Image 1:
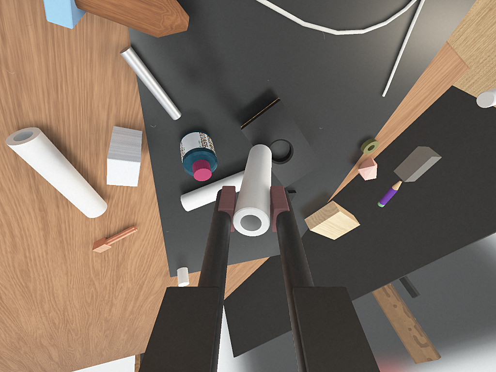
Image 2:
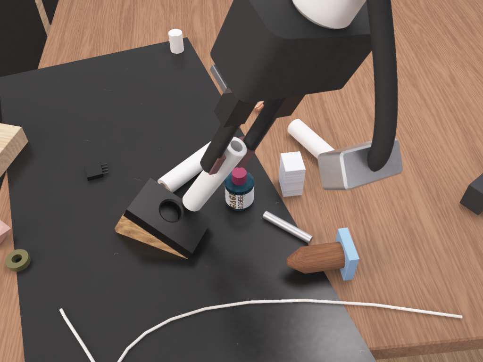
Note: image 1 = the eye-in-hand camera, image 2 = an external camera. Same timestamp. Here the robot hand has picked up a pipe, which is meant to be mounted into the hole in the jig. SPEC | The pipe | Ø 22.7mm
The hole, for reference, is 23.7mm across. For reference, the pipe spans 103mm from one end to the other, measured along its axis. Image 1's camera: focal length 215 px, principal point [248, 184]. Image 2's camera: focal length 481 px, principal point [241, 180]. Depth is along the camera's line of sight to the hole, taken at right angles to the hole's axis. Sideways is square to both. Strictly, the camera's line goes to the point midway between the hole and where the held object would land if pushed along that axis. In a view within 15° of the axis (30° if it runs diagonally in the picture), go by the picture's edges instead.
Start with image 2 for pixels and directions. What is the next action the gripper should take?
Tilt the pipe's rear end 7° towards the camera, pivoting on its tip. Shift the pipe 0.012 m left and 0.018 m towards the camera. Then push it straight in.
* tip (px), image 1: [260, 155]
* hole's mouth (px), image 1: [280, 152]
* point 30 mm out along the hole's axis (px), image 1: [284, 162]
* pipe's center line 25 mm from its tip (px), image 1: [258, 166]
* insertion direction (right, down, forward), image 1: [0.01, -0.44, 0.90]
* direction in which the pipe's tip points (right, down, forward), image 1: [0.10, -0.51, 0.85]
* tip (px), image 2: [192, 202]
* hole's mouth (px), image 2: [171, 210]
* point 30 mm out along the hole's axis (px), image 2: [180, 198]
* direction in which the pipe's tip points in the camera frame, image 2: [-0.47, 0.54, 0.70]
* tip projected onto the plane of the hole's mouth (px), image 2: [188, 206]
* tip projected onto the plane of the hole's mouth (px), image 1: [259, 151]
